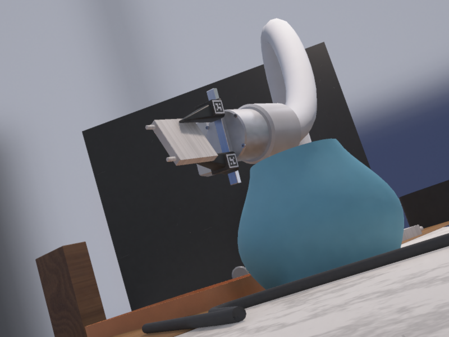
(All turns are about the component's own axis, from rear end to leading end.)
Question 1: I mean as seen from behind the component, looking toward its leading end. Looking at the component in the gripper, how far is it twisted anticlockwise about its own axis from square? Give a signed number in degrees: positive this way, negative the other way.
-25
